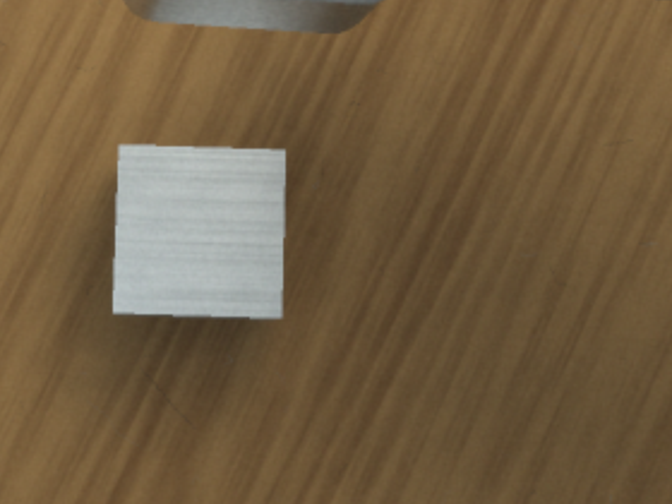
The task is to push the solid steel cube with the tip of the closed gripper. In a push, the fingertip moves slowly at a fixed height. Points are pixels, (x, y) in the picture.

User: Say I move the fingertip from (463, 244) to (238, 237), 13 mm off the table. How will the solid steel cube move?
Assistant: It slides along with almost no turn.
